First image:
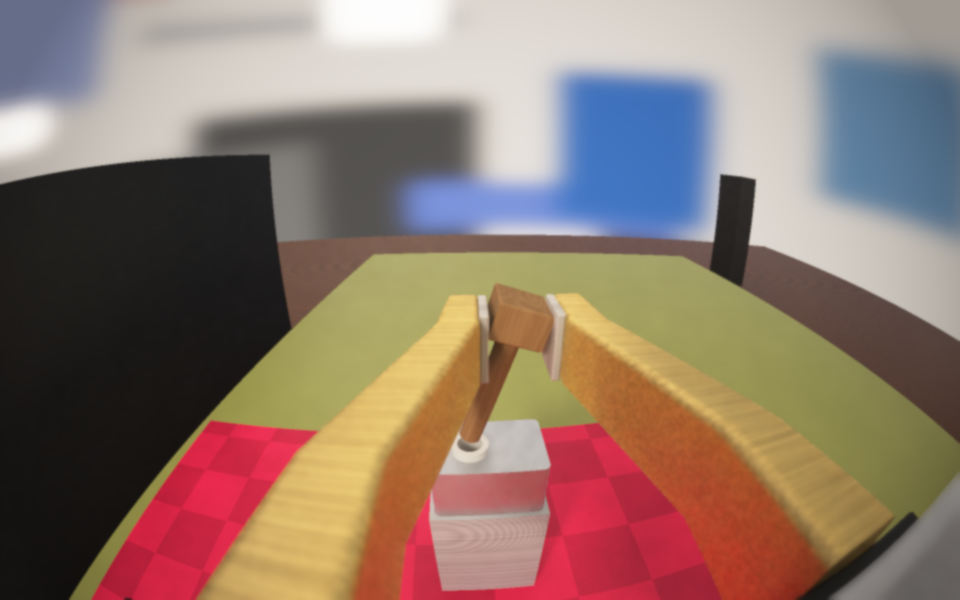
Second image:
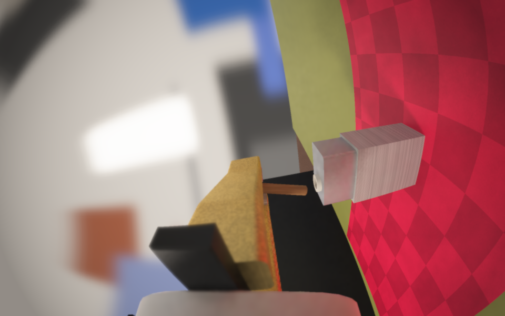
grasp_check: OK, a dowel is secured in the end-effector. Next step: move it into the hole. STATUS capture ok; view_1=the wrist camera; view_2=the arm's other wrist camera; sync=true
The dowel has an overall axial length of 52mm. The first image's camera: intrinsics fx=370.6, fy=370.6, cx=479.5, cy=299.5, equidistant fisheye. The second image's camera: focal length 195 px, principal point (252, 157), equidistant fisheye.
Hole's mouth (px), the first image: (469, 443)
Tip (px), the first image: (469, 436)
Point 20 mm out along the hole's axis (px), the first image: (468, 399)
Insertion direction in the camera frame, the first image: [0.00, 0.94, 0.35]
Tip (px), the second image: (305, 190)
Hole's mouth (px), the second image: (315, 183)
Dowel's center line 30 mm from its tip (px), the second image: (266, 188)
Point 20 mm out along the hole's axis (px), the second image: (290, 188)
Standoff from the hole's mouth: 9.2 mm
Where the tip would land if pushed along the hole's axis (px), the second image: (317, 188)
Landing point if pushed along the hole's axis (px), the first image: (469, 455)
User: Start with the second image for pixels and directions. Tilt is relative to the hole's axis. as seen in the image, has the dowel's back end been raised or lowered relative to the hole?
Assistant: it's been raised.
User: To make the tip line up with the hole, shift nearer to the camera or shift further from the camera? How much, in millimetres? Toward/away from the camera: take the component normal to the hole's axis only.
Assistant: Further, 5.1 mm
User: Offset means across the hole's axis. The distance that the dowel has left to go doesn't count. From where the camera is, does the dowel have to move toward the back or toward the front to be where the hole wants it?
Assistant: back
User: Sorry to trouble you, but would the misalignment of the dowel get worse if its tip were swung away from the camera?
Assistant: Yes
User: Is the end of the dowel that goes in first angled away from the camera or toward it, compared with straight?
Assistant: away
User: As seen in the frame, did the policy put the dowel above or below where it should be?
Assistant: Below
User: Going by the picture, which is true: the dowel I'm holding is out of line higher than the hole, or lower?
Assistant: lower
